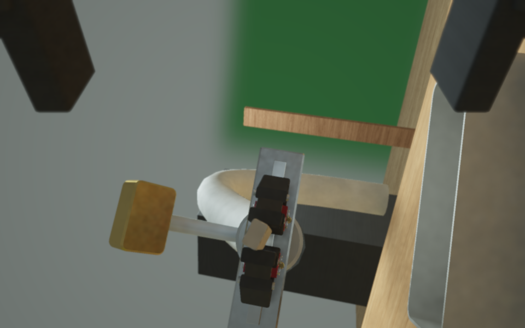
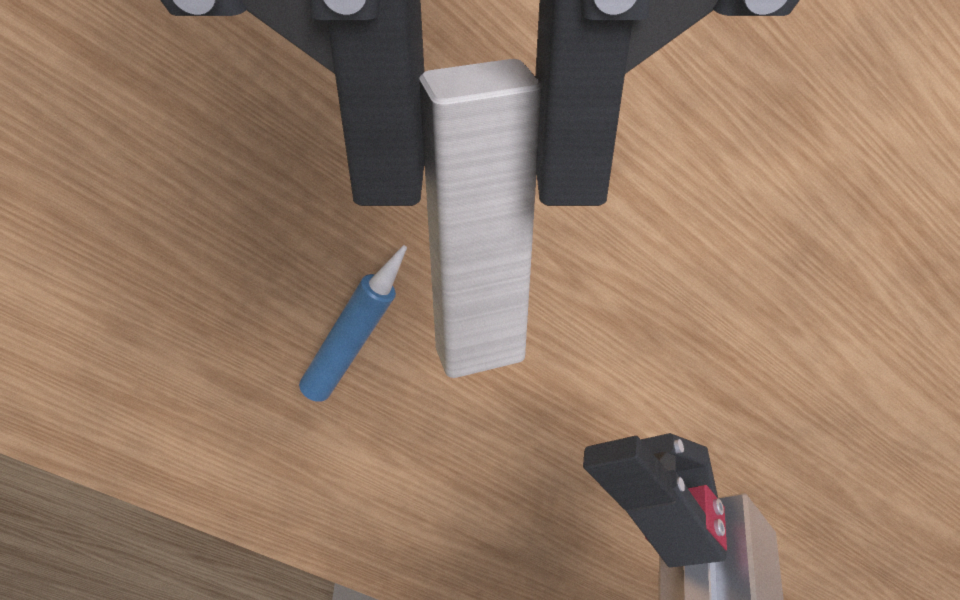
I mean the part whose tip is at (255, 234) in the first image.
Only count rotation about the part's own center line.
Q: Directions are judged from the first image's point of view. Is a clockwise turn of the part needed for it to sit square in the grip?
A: No
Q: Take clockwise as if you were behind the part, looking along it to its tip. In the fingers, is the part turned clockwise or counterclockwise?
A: Counterclockwise
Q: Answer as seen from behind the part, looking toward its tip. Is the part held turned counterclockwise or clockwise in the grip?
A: Counterclockwise
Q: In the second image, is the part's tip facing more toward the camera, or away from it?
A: Away
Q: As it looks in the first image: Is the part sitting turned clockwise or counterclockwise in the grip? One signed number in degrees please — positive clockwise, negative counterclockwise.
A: 17.9
